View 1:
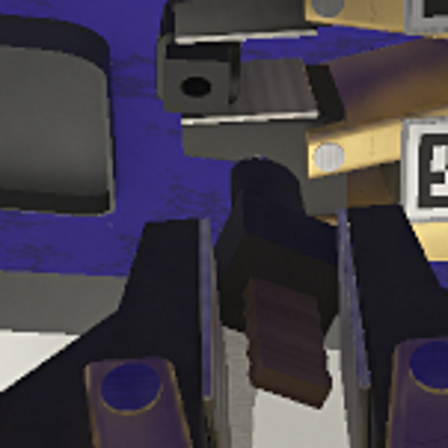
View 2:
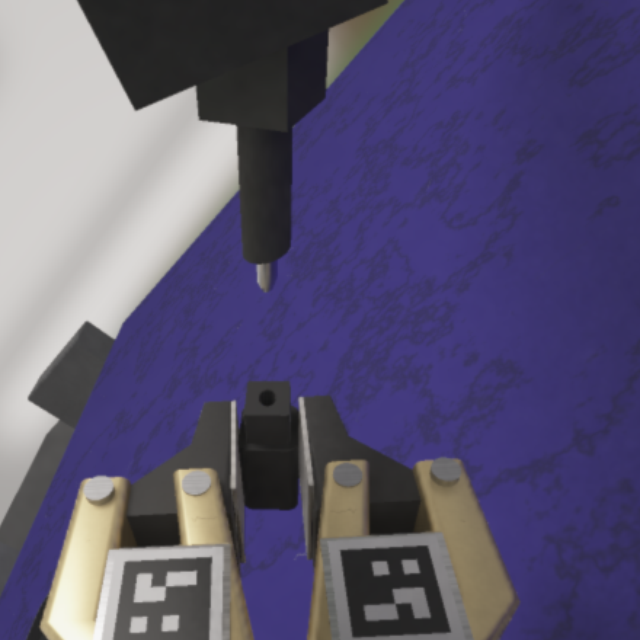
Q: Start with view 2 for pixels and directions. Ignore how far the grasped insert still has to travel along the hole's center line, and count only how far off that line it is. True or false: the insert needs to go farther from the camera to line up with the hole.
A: True

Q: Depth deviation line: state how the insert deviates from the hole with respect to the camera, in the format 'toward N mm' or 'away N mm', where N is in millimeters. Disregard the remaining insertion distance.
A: toward 8.8 mm

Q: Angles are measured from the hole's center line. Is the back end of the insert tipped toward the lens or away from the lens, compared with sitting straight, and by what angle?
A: Toward the lens, 2°

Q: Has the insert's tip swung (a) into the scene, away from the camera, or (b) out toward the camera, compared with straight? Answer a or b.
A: a

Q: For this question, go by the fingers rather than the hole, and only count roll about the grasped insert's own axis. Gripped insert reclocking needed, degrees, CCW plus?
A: +28°

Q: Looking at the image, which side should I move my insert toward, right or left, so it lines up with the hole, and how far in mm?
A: Left, 0.7 mm

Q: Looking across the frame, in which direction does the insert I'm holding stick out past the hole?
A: To the right.

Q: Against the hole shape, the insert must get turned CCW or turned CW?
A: CCW
